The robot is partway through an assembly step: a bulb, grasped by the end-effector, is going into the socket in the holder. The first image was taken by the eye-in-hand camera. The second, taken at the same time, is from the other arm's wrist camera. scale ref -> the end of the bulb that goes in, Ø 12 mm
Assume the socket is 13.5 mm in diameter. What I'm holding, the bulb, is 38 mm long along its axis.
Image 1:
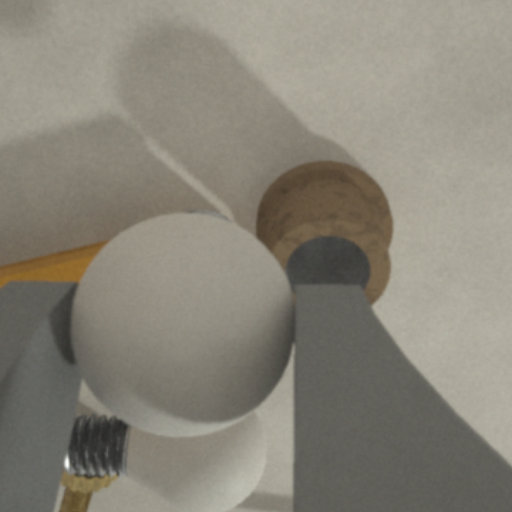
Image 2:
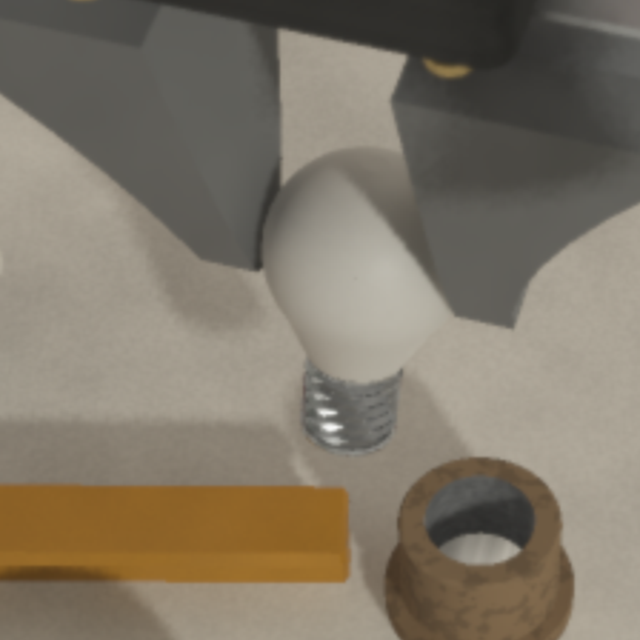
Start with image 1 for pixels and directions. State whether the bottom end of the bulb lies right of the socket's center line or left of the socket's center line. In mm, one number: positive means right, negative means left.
-19

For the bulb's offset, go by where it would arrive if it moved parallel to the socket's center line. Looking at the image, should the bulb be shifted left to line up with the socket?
No

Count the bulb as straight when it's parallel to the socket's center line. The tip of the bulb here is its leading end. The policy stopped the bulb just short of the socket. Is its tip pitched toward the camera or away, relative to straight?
Its tip is pitched away from the camera.

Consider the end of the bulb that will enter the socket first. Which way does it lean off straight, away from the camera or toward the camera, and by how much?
Away from the camera, 13°

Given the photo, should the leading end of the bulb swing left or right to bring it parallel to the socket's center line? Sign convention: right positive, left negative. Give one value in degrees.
+3

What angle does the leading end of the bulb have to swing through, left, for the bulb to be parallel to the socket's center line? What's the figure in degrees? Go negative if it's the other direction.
-3

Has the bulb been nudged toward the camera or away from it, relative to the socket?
Toward it

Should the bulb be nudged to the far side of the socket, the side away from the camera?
Yes
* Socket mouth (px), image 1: (327, 272)
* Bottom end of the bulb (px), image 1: (202, 246)
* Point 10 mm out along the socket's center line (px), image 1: (331, 310)
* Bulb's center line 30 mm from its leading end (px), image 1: (183, 337)
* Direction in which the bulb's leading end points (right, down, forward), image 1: [-0.07, -0.31, 0.95]
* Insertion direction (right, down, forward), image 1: [-0.01, -0.51, 0.86]
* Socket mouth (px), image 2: (480, 519)
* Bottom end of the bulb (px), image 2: (347, 427)
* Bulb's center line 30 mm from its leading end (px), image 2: (369, 225)
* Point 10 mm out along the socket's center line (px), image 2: (480, 469)
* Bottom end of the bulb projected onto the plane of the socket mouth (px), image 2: (348, 444)
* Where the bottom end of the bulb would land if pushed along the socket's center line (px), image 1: (205, 235)

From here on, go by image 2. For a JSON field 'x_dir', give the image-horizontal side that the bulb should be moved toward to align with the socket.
right

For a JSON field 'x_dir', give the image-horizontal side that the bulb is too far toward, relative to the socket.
left
